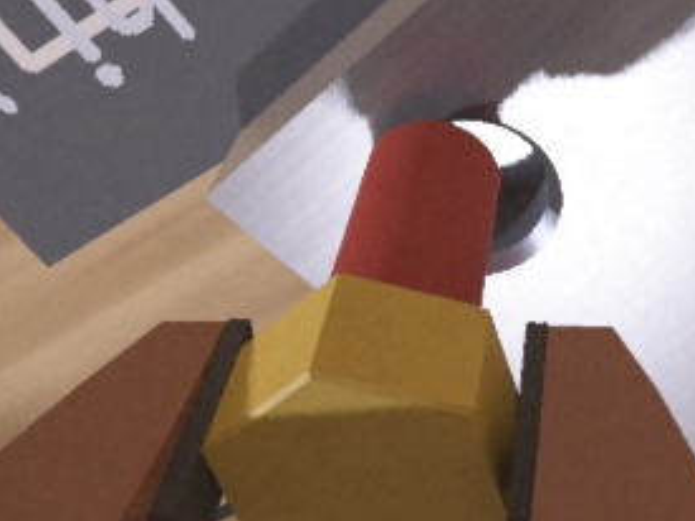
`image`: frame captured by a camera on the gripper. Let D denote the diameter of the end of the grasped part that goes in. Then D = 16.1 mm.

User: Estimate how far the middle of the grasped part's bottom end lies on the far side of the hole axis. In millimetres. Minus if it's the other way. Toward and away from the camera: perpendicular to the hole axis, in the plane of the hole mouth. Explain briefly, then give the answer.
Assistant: Tip at (433, 175), hole at (469, 198)
Gap along the axis ≈ 3.2 mm
Pushed straight in, it lands at (436, 160)
Its miss has a component of 31.9 px towards the camera
Scale that way ≈ 6.93 px/mm
Offset = 31.9 / 6.93 = 4.6 mm
Answer: -4.6
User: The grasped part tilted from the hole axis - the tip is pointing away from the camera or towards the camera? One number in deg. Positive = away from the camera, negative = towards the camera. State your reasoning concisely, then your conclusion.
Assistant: If it were straight, the grasped part would be seen about 33° from end-on
It's seen about 39° from end-on
Its back end leans 39 - 33 = 6° away from the camera, so its tip points towards the camera
Answer: -6
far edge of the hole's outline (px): (456, 263)
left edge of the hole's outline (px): (391, 185)
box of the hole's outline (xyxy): [391, 130, 547, 264]
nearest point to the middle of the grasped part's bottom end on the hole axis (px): (467, 213)
